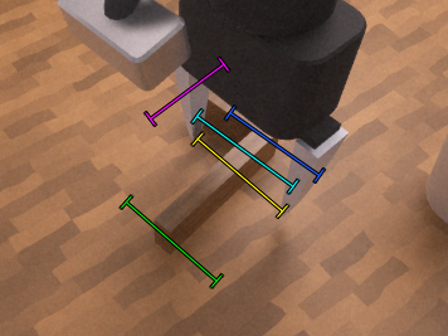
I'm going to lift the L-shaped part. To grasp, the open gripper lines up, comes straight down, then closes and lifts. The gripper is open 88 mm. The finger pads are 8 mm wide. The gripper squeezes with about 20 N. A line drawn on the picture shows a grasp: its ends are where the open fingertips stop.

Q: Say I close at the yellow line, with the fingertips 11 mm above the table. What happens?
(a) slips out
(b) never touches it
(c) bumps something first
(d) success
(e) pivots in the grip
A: d
